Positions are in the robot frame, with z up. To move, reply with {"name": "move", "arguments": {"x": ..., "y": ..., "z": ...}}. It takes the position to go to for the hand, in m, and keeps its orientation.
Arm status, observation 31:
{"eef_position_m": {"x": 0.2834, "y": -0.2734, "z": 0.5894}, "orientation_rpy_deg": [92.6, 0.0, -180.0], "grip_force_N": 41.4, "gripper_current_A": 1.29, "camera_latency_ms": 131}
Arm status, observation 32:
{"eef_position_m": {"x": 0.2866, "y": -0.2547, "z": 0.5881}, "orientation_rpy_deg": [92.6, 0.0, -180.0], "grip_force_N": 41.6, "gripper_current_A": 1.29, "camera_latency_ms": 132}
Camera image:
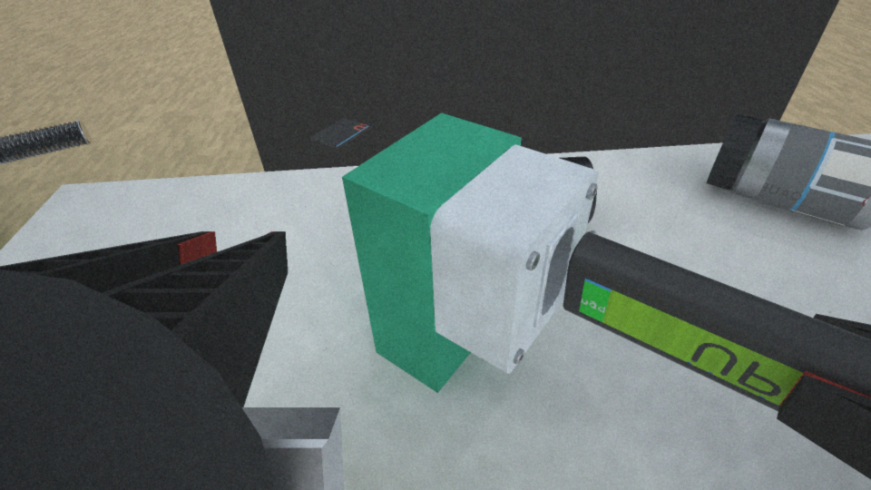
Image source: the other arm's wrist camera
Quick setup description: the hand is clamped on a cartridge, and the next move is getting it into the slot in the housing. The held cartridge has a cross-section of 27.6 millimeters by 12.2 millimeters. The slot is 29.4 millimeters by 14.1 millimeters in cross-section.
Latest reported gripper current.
1.29 A
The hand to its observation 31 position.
{"name": "move", "arguments": {"x": 0.2834, "y": -0.2734, "z": 0.5894}}
